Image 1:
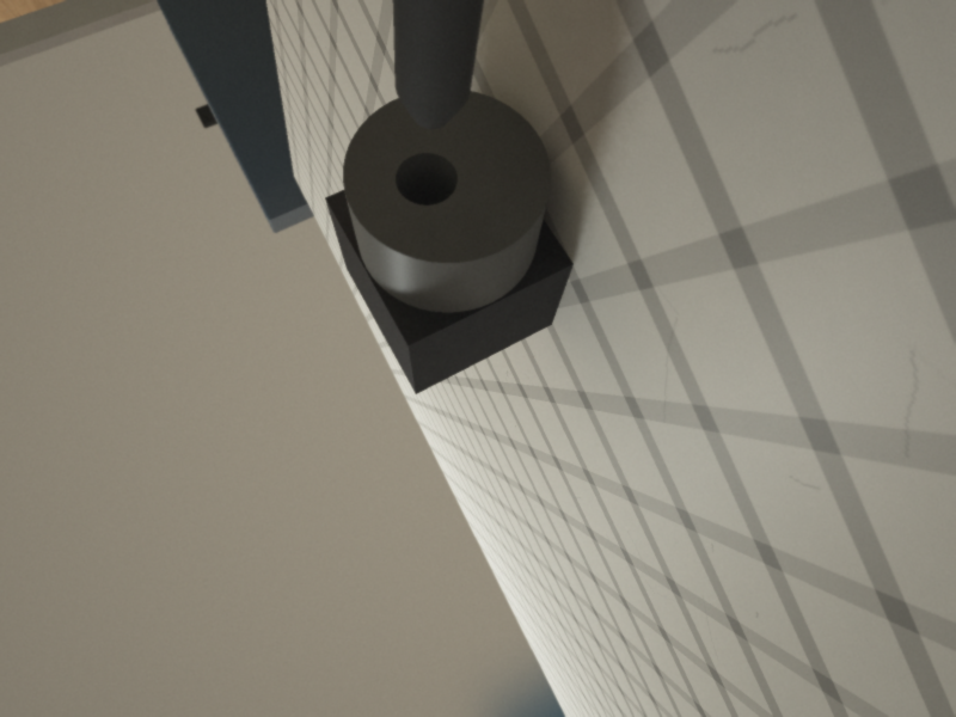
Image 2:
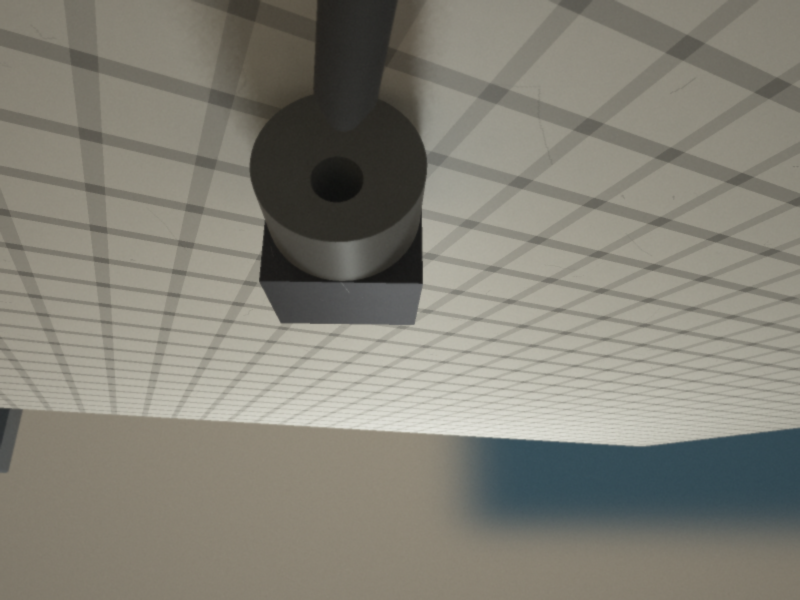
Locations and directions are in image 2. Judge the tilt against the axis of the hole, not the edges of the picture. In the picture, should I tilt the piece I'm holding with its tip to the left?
No
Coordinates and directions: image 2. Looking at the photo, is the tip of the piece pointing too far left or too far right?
It's pointing too far left.
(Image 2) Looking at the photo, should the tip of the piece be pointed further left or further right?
It should be pointed further right.
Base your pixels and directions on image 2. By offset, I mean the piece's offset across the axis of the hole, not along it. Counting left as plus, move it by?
3 mm
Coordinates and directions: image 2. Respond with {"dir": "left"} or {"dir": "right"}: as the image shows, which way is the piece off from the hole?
{"dir": "right"}
